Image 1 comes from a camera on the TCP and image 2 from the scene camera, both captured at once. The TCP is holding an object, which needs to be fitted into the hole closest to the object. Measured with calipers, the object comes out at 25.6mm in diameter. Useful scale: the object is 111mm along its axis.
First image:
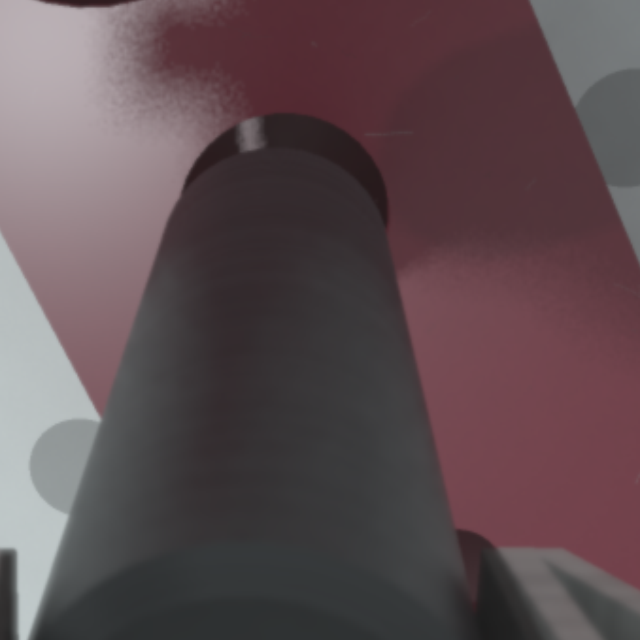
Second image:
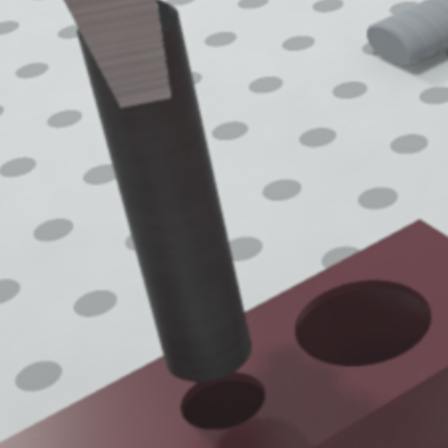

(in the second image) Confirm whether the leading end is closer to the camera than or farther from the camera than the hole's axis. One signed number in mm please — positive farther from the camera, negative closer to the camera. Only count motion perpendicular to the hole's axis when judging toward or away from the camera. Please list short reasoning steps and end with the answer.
The second image: leading end at (210, 358), hole at (223, 400)
The first image: leading end at (273, 257), hole at (283, 219)
Let g be the gap along the axis, d the offset away from the second image's camera, and s the offset to the right in the second image
s ≈ -0.8 mm
In the second image it looks 12.8 mm out along the axis: 0.77 g + 0.64 d = 12.8
In the first image it looks -0.9 mm across the axis (right is positive): -1.0 d - 0.07 s = -0.9
Solving: g = 15.8 mm, d = 1.0 mm
Answer: 1.0
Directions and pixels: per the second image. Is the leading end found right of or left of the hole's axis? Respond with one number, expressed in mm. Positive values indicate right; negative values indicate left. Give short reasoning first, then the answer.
Leading end at (210, 358), hole at (223, 400)
Gap along the axis ≈ 15.9 mm
Pushed straight in, it lands at (220, 399)
Its miss has a component of 2.7 px left
Scale that way ≈ 3.38 px/mm
Offset = 2.7 / 3.38 = 0.8 mm
Answer: -0.8
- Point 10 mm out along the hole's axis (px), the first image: (282, 237)
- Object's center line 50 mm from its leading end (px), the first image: (266, 398)
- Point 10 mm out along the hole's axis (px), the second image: (216, 375)
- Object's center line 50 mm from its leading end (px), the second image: (175, 218)
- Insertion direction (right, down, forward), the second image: [0.10, 0.82, 0.56]
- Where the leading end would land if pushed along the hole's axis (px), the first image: (275, 225)
